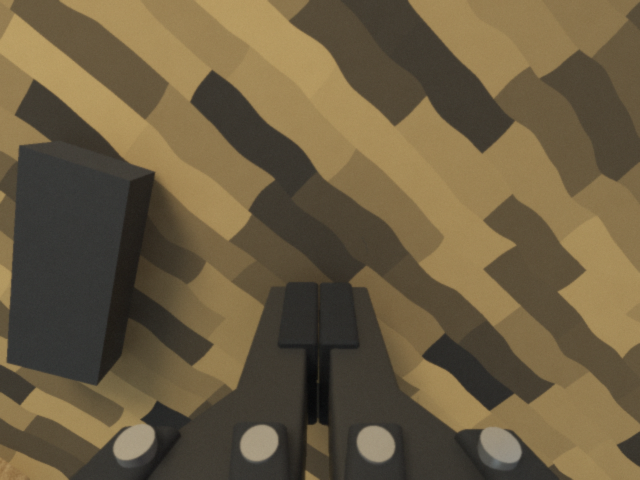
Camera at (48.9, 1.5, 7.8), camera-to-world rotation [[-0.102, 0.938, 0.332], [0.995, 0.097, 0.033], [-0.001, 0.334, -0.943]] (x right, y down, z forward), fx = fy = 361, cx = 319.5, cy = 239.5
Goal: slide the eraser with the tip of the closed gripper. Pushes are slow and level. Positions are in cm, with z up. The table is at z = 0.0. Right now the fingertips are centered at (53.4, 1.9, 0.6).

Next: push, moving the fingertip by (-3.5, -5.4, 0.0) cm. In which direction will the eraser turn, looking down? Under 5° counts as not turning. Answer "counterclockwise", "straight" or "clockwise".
counterclockwise

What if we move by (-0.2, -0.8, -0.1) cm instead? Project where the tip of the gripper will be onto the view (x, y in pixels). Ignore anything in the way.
(285, 308)
